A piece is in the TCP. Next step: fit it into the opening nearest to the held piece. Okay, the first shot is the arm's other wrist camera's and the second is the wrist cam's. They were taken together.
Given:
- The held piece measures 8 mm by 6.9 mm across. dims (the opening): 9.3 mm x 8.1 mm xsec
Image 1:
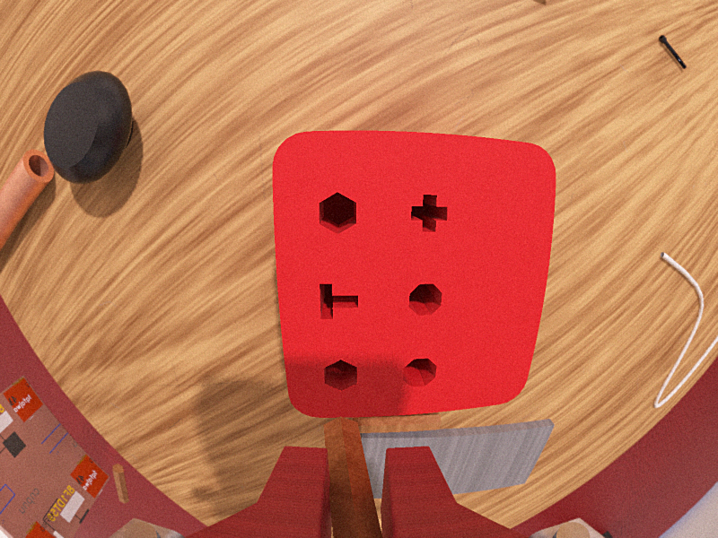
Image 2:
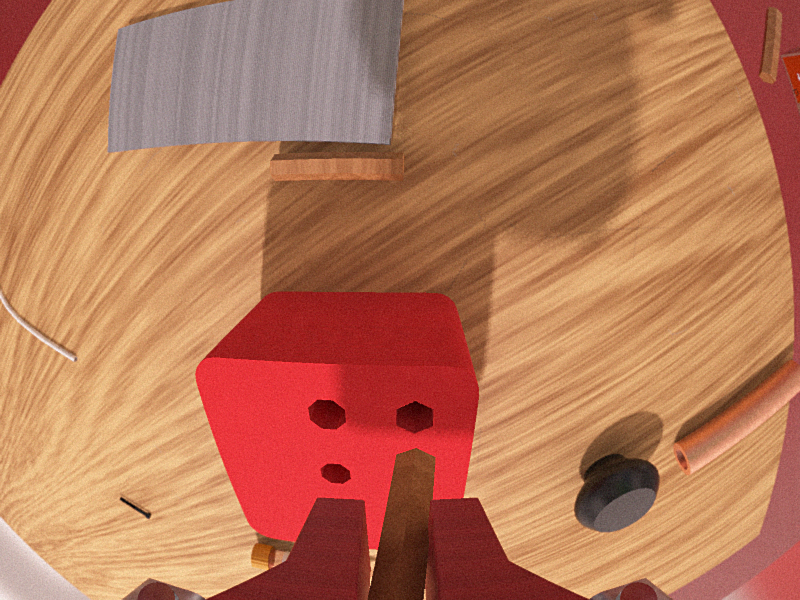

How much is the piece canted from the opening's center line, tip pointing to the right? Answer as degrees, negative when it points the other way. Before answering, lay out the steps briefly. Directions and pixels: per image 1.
Tip at [340, 430]
20 mm back along its center line: [351, 506]
If it were straight, that would be at [341, 507]
The difference has a component of 10.8 px to the right
At about 6.21 px/mm, that's 10.8 / 6.21 = 1.7 mm
Its tail end leans asin(1.7 / 20) = 5° that way, so its tip points to the left
=> -5
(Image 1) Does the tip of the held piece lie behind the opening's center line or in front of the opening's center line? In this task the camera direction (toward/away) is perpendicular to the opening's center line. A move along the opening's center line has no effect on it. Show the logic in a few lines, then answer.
Image 1: tip at [340, 430], opening at [341, 376]
Image 2: tip at [415, 462], opening at [414, 418]
Let g be the gap along the axis, d the offset away from image 1's camera, and s the offset to the right in image 1
s ≈ 0.0 mm
In image 1 it looks 11.6 mm out along the axis: 0.55 g + 0.84 d = 11.6
In image 2 it looks 8.2 mm out along the axis: 0.63 g - 0.78 d - 0.04 s = 8.2
Solving: g = 16.6 mm, d = 2.9 mm
=> behind
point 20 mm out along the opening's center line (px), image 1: [340, 430]
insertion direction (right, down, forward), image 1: [-0.04, -0.25, 0.97]
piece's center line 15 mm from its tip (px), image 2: [406, 530]
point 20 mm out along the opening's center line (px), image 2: [414, 486]
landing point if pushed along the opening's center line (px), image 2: [415, 407]
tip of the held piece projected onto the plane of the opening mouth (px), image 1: [340, 385]
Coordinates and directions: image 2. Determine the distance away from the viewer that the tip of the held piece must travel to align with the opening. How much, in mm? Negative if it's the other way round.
+2.9
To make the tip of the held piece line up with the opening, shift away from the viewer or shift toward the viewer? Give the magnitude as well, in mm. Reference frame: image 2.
2.9 mm away
